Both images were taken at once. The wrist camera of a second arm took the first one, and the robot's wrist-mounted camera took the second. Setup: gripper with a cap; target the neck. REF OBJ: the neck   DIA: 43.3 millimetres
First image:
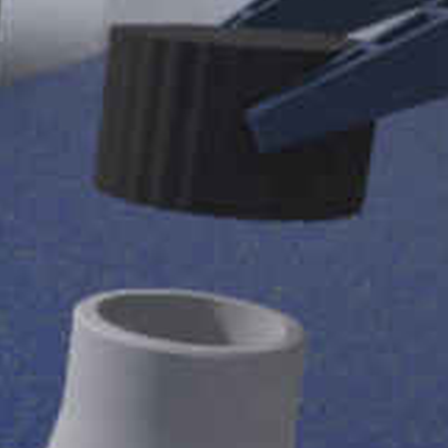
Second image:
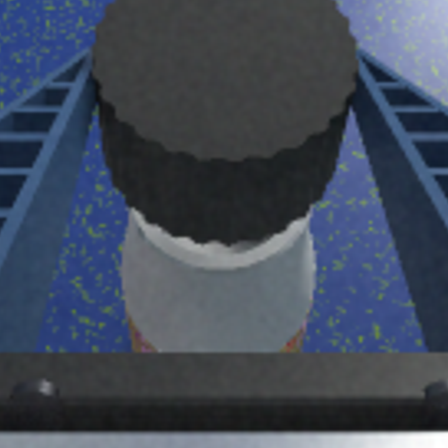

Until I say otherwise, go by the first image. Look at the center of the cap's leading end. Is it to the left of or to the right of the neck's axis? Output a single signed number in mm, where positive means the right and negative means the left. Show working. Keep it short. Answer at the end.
Bottom at [225, 195], neck at [190, 318]
Gap along the axis ≈ 23.8 mm
Pushed straight on, it lands at [207, 318]
Its miss has a component of 17.4 px to the right
Scale that way ≈ 5.44 px/mm
Offset = 17.4 / 5.44 = 3.2 mm
=> 3.2
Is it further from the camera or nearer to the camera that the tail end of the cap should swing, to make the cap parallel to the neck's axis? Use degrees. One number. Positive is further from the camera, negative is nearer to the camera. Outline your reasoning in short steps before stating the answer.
If it were straight, the cap would be seen about 79° from end-on
It's seen about 81° from end-on
Its tail end leans 81 - 79 = 2° further from the camera, so its bottom points nearer to the camera
=> -2
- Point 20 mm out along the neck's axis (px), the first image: [204, 214]
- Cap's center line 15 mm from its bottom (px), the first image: [236, 113]
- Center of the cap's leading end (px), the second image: [220, 136]
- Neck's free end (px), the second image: [219, 182]
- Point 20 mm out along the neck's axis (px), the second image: [220, 132]
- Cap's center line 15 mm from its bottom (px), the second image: [222, 92]
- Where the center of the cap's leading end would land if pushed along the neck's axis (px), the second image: [219, 195]
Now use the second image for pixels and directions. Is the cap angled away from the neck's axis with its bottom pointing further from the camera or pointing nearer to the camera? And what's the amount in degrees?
0°
